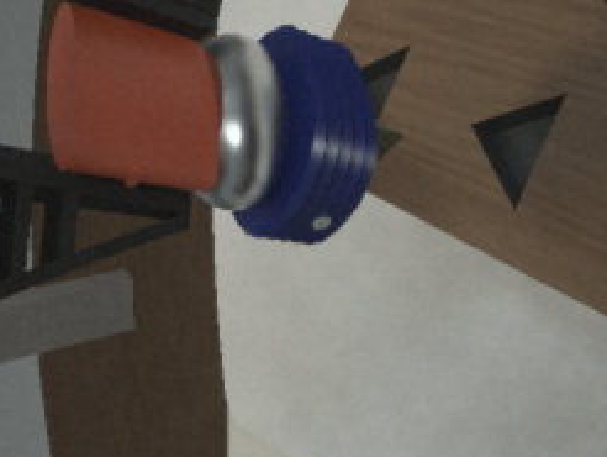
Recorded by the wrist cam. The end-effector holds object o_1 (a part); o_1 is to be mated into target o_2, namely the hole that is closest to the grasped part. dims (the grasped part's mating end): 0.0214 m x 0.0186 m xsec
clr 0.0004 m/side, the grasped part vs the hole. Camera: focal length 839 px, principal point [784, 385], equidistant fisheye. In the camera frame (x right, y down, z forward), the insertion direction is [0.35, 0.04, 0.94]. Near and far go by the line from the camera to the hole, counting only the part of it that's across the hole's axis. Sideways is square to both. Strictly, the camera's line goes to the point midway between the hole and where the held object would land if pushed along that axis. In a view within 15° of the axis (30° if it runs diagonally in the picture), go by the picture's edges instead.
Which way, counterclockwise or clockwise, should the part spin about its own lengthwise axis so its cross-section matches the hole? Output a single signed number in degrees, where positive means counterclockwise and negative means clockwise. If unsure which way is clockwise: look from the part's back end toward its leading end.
36
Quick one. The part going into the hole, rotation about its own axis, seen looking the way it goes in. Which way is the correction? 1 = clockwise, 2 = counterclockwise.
2
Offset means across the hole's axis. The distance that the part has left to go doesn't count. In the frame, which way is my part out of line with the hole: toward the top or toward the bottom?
bottom
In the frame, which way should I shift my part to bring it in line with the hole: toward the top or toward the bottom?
top
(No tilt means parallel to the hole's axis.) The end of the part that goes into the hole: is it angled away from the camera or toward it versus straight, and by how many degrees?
Away from the camera, 2°
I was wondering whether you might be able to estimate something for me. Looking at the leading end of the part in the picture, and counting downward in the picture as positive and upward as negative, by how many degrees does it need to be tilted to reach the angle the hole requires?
+3°
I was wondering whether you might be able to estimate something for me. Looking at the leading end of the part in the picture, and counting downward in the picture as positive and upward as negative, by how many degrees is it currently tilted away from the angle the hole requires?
-3°
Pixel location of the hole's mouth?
[515, 142]
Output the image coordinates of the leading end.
[349, 149]
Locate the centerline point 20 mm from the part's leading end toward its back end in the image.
[242, 122]
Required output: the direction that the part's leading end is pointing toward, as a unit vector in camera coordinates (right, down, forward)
[0.33, -0.02, 0.94]
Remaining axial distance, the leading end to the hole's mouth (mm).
35.9 mm
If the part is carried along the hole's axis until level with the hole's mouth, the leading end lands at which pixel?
[498, 200]
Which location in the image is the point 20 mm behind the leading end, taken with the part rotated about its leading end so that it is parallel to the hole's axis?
[242, 113]
